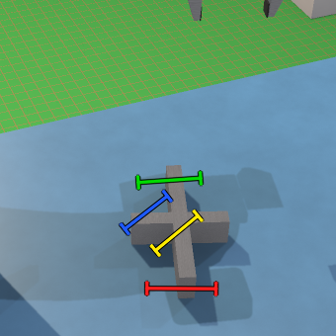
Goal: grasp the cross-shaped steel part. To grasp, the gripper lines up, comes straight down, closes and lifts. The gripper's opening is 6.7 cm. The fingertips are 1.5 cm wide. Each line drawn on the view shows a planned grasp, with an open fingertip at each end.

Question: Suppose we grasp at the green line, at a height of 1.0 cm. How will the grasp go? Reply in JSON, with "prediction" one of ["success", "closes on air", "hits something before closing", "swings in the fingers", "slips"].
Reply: {"prediction": "swings in the fingers"}
